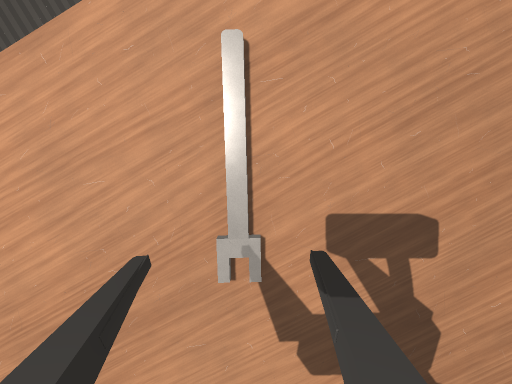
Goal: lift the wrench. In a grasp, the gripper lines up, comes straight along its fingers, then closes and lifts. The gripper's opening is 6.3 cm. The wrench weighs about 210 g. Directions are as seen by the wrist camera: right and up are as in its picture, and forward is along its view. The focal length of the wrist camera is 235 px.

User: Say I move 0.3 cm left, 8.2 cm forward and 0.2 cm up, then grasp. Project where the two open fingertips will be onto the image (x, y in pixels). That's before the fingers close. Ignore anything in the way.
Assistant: (195, 226) and (280, 223)

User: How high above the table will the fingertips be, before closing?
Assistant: 0.7 cm

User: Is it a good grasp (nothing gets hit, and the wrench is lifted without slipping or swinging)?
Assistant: Yes.

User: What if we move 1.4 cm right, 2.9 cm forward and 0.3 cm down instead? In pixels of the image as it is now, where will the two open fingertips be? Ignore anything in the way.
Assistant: (202, 249) and (324, 246)

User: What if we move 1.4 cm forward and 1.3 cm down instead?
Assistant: (164, 280) and (302, 276)

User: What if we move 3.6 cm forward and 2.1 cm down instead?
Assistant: (179, 280) and (294, 277)
